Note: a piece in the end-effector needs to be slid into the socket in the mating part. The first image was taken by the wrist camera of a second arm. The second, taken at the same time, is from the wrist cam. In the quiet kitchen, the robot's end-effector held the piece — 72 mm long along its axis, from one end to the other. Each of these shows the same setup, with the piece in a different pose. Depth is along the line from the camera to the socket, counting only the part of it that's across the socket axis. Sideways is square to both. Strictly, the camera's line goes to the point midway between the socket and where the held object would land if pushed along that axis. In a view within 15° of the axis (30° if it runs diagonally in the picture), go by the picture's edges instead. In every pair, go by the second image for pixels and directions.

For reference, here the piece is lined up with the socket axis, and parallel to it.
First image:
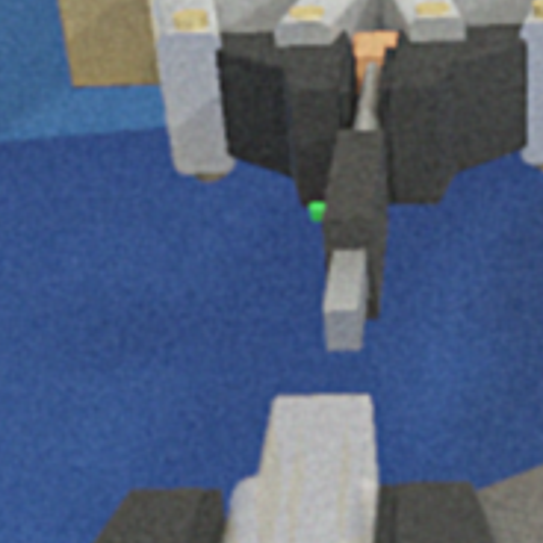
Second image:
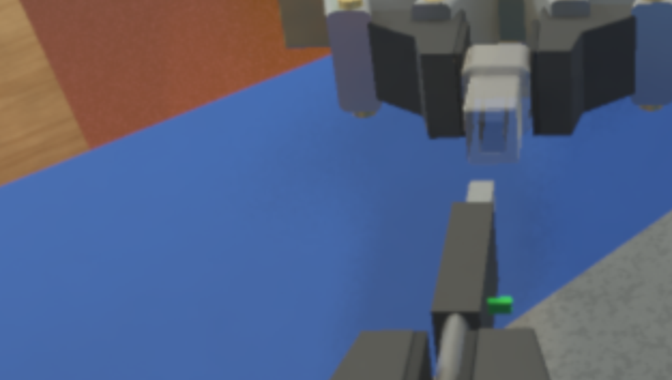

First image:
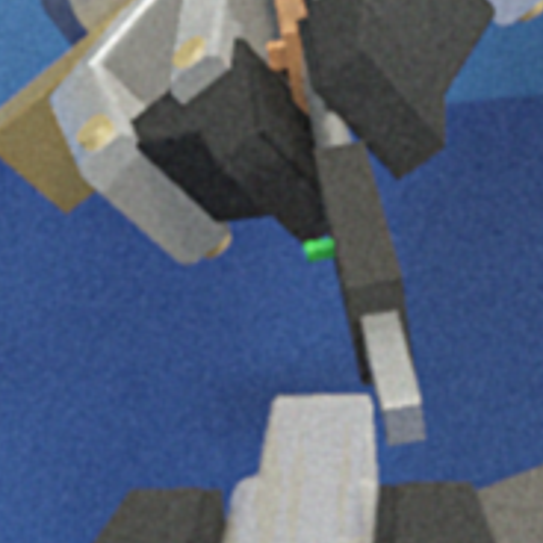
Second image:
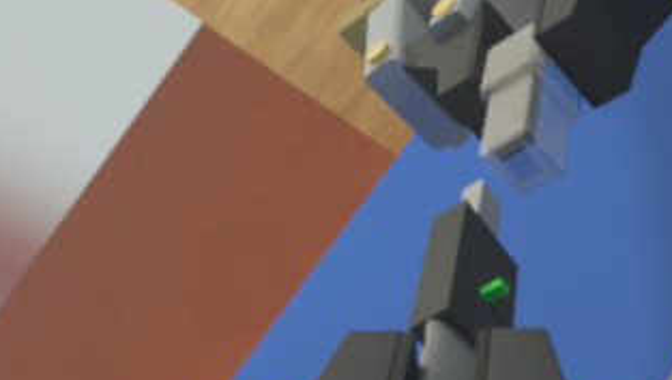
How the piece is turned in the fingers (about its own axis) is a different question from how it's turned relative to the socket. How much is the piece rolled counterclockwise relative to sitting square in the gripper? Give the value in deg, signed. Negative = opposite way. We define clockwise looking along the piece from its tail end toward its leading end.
+31
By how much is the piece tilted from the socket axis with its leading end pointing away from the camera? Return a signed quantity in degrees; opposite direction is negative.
+14
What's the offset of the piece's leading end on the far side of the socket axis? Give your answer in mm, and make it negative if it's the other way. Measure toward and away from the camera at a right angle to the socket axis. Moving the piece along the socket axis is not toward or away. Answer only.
+4.5
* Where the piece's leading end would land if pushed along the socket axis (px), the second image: (484, 185)

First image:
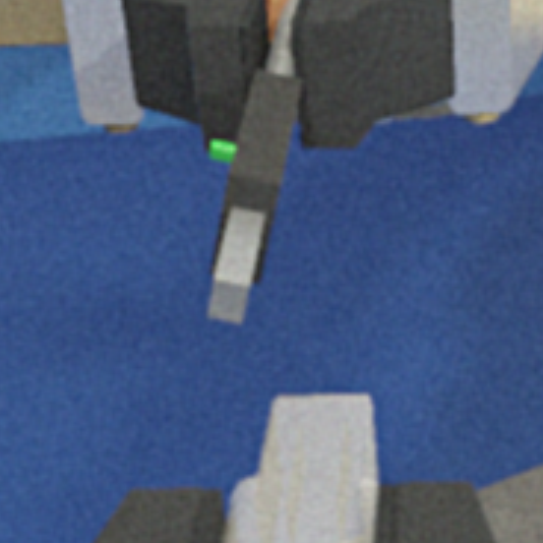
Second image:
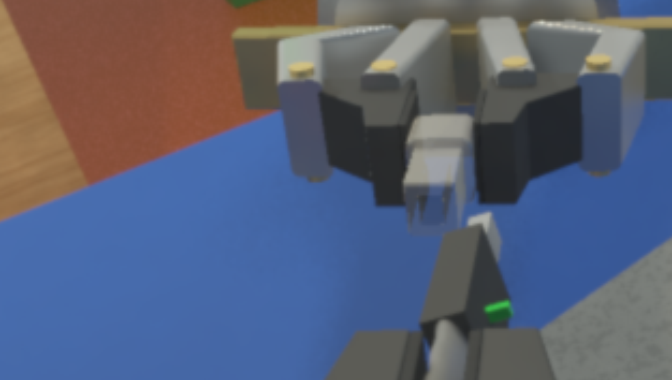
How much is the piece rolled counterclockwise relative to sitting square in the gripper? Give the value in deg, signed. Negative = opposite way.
+16
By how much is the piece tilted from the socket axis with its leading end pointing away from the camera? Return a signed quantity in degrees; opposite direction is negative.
+5
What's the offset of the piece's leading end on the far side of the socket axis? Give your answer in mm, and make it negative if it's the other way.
-7.3
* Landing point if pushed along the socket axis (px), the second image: (492, 179)

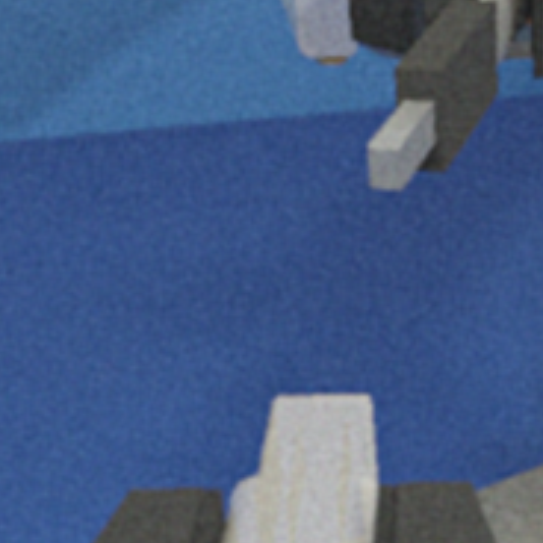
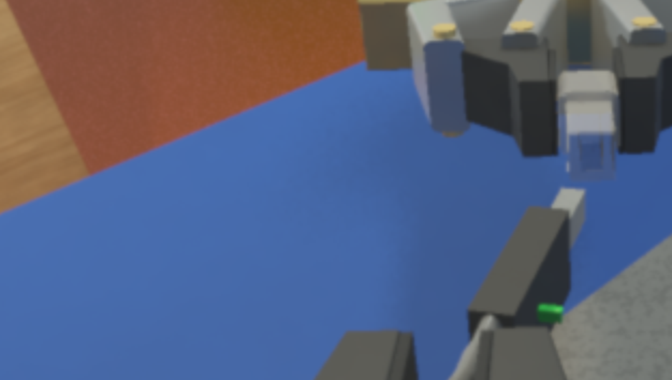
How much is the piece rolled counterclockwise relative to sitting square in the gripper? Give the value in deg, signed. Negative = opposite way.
0
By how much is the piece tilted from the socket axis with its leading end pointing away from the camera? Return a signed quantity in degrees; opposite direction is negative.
+2
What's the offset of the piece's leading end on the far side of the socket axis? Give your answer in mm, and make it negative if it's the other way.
-10.0
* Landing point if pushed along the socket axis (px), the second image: (567, 103)

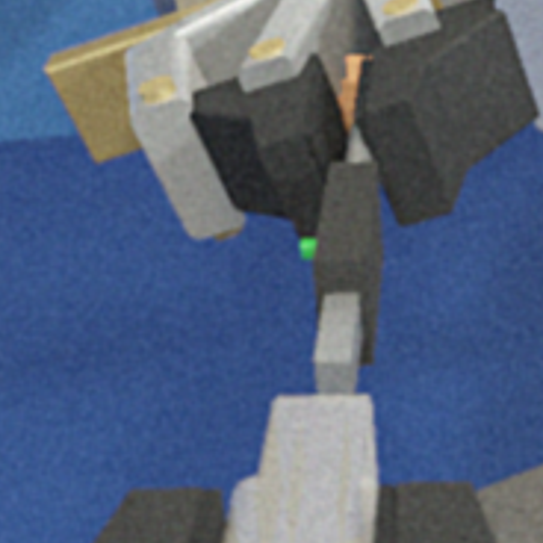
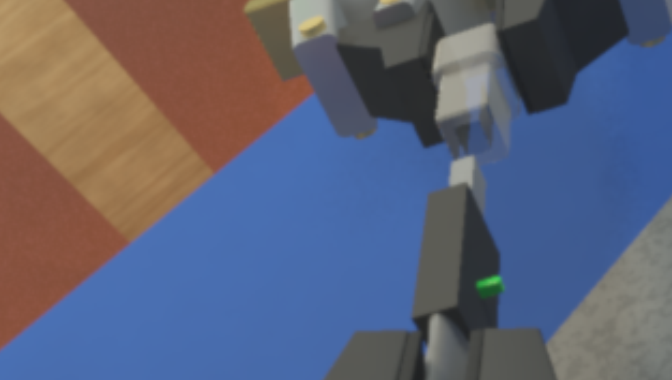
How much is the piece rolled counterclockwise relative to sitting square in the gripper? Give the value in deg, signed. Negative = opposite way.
+17
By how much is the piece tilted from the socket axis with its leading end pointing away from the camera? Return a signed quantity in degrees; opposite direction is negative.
0
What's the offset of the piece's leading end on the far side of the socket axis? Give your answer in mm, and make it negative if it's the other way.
-0.2
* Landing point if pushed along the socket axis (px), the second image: (472, 138)

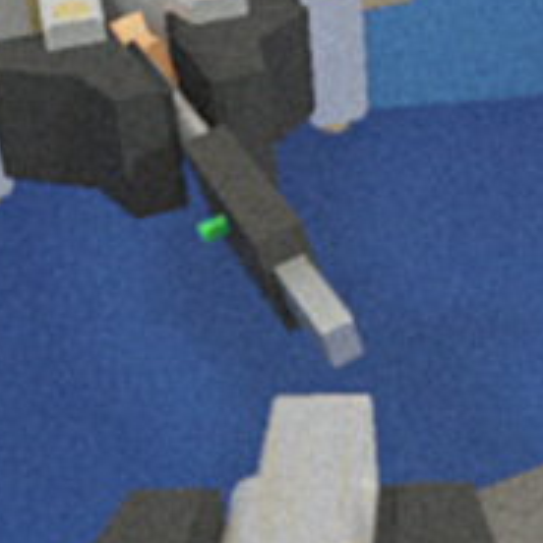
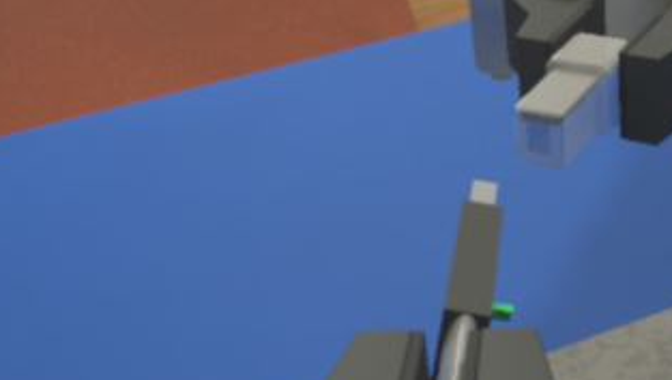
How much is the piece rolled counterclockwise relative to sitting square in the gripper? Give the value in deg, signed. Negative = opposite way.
-13
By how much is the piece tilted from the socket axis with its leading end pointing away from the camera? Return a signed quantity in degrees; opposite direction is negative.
+21
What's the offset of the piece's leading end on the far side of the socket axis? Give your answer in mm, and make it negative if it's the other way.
+0.2
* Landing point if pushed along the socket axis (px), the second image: (537, 139)
